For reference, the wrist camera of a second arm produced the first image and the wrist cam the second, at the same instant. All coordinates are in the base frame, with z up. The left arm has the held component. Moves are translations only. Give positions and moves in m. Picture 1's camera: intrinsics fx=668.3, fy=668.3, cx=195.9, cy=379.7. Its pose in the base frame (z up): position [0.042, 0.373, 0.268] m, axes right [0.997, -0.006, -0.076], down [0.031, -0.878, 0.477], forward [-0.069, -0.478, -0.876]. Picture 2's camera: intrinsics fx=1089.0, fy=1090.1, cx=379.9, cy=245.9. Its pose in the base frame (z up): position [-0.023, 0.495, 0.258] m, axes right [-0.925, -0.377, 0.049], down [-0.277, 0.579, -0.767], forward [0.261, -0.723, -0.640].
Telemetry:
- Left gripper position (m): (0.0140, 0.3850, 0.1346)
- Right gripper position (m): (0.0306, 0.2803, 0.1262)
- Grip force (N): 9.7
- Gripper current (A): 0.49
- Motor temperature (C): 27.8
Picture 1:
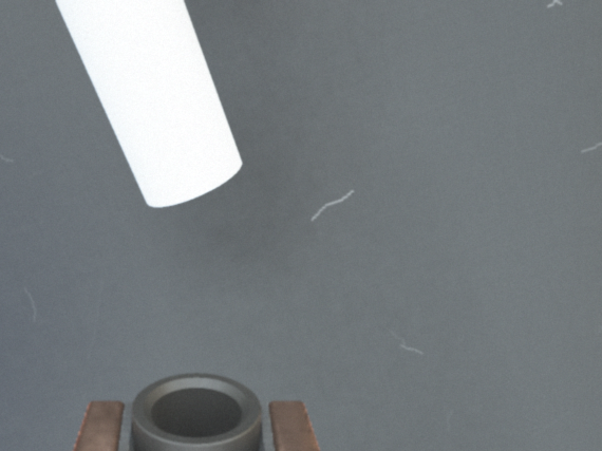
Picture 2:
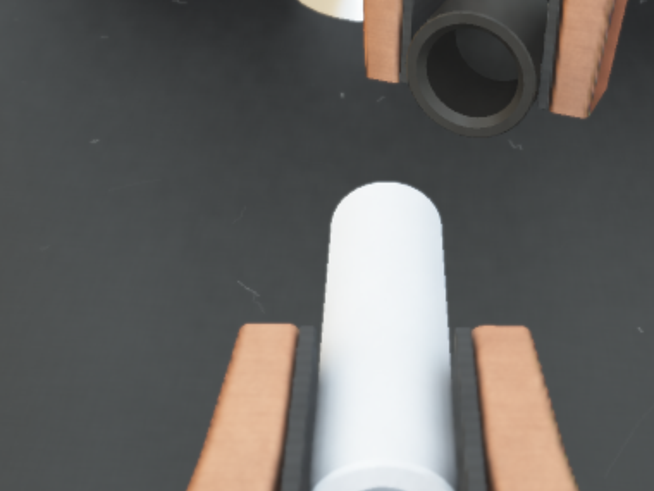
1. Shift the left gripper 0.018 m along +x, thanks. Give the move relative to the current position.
(0.0180, 0.0000, 0.0000)

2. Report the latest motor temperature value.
27.8 C
